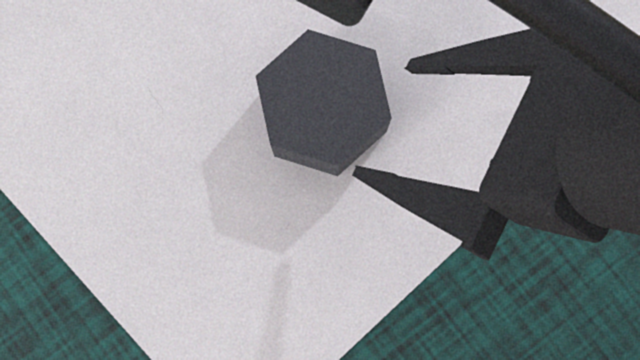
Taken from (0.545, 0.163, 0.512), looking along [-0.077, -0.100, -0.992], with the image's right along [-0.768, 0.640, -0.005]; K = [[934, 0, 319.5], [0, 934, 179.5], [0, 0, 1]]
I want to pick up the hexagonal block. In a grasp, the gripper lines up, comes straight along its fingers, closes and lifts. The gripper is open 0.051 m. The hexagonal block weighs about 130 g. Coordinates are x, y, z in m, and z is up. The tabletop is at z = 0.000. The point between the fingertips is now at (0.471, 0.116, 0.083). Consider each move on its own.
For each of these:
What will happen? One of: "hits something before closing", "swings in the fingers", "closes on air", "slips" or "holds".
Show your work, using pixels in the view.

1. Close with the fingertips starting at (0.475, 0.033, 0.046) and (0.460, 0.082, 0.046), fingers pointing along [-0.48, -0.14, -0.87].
Open fingertips: (267, 16) and (350, 69)
Their height above the table: 0.046 m
Way in: clear.
Between the pads: nothing. They close 0.005 m short of it.
Answer: closes on air

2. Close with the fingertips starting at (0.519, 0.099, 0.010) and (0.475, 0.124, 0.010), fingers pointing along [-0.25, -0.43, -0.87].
Open fingertips: (286, 177) and (378, 161)
Their height above the table: 0.010 m
Way in: clear.
The fingers overlap it by 0.010 m from their tips.
They meet a corner or a slope.
That's too steep for friction to hold.
Answer: slips
